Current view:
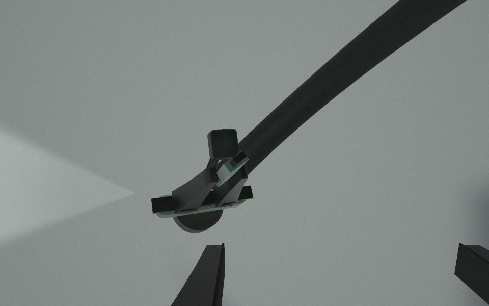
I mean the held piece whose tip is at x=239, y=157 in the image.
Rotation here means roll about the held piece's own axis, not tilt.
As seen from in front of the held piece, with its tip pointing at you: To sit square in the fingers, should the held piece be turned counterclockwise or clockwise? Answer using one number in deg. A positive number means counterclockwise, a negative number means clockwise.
-29
